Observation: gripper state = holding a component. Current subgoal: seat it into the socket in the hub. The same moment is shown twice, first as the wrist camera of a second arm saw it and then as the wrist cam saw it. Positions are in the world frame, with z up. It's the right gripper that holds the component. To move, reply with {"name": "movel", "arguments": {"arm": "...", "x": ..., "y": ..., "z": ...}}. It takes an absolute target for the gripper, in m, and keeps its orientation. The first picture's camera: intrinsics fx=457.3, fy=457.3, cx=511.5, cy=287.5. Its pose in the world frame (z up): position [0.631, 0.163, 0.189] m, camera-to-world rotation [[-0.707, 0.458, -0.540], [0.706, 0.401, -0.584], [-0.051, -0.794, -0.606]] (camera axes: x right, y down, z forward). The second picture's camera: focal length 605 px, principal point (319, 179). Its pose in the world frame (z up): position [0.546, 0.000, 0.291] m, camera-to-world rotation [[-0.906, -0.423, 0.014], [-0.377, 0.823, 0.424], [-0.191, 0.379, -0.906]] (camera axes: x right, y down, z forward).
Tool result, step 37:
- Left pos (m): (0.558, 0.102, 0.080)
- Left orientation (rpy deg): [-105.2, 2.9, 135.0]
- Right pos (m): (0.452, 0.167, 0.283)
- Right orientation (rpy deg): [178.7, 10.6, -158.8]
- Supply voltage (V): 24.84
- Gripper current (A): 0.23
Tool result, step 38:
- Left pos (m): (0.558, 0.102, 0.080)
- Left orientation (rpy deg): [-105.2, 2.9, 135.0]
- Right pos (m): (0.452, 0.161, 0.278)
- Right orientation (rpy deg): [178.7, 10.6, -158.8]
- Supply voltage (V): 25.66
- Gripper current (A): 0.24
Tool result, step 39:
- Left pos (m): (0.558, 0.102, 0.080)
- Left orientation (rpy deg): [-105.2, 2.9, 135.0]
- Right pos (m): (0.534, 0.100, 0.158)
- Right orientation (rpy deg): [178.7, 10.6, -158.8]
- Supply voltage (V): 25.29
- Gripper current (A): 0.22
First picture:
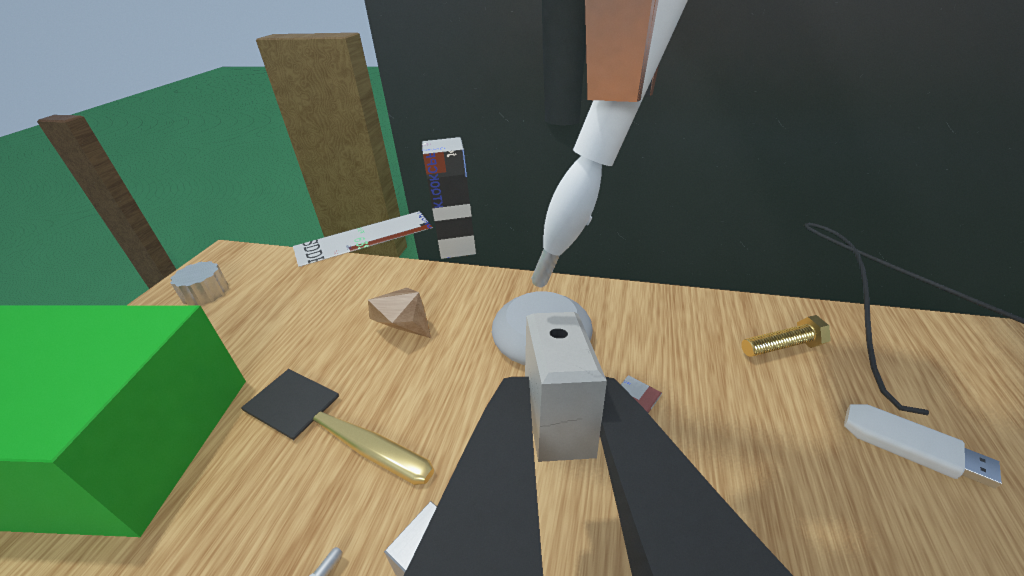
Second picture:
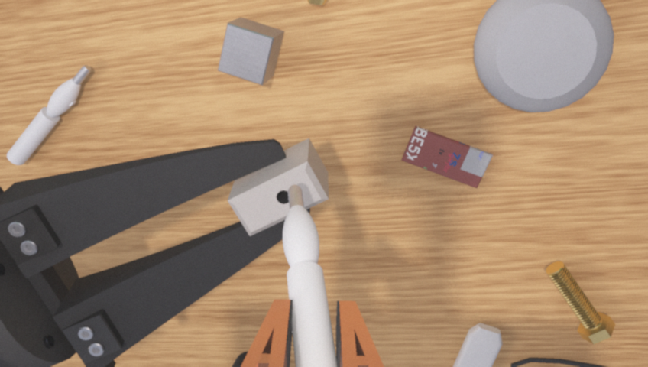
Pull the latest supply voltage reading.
25.29 V

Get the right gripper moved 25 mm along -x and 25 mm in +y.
{"name": "movel", "arguments": {"arm": "right", "x": 0.509, "y": 0.125, "z": 0.158}}

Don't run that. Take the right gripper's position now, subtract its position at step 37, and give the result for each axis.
(0.082, -0.067, -0.125)
